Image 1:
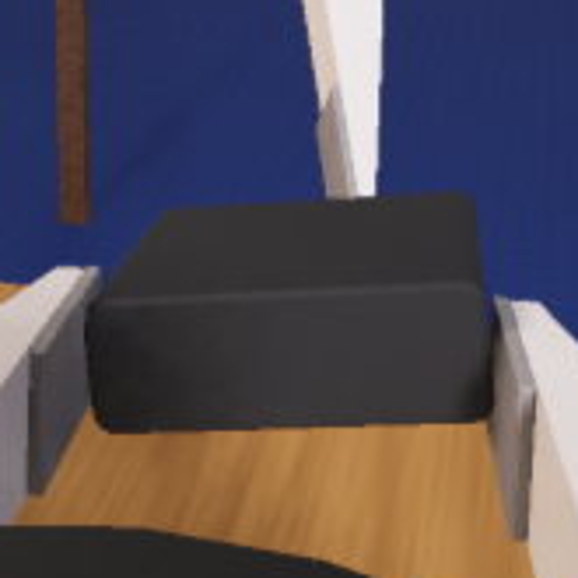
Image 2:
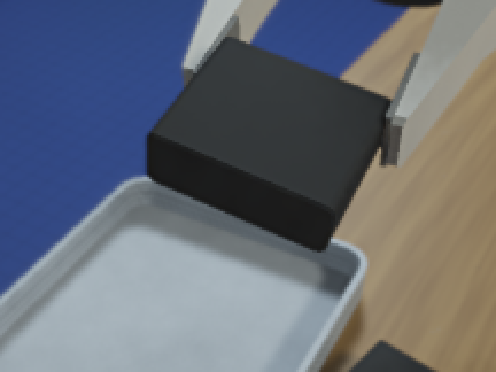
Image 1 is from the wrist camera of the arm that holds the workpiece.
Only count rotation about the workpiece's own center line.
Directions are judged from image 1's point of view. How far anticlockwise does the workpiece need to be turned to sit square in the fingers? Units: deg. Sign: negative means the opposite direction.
-8.4

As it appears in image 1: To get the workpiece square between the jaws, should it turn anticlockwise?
no

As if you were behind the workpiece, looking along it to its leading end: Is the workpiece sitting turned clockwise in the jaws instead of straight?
no

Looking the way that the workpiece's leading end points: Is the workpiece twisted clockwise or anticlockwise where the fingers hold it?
anticlockwise
